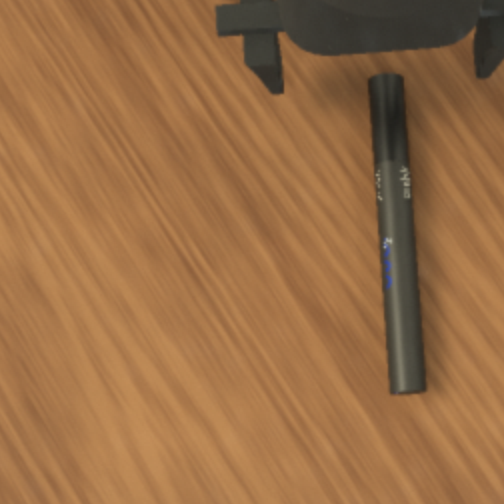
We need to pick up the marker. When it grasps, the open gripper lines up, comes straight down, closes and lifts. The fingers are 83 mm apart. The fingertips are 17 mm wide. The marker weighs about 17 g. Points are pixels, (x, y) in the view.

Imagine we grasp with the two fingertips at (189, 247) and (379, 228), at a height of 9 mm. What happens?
A finger hits the marker on the way in.
